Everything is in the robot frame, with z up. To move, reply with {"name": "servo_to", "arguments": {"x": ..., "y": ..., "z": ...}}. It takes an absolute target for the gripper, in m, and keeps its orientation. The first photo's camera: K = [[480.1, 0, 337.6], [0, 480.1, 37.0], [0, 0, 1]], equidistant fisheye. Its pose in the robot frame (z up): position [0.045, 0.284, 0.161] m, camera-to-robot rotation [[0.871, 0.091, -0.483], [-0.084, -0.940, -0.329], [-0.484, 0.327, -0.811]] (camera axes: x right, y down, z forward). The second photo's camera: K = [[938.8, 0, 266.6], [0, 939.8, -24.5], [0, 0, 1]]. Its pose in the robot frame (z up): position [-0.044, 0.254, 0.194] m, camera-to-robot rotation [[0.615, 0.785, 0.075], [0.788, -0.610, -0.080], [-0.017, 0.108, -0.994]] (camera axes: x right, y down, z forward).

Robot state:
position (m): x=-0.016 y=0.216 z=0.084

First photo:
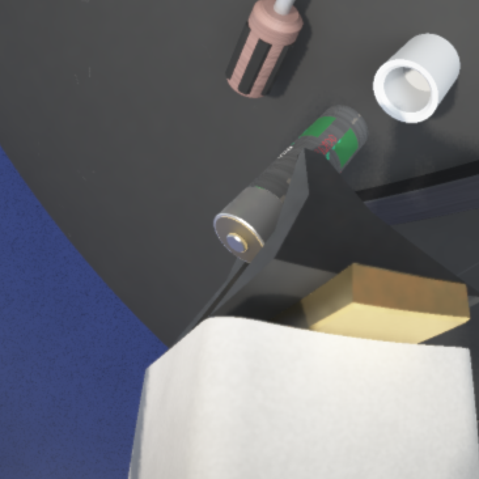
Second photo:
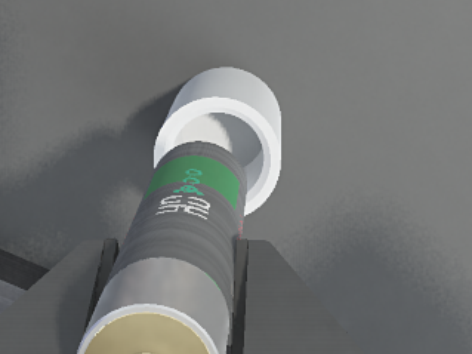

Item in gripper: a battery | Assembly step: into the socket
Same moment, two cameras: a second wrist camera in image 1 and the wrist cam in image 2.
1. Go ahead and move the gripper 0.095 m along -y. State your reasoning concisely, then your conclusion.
Now at x=-0.016 y=0.216 z=0.084
Move by x=0.000 y=-0.095 z=0.000
x: -0.016 + 0.000 = -0.016
y: 0.216 - 0.095 = 0.121
z: 0.084 + 0.000 = 0.084
Answer: {"name": "servo_to", "arguments": {"x": -0.016, "y": 0.121, "z": 0.084}}

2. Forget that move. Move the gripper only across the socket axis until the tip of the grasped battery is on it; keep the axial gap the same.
{"name": "servo_to", "arguments": {"x": -0.011, "y": 0.213, "z": 0.084}}
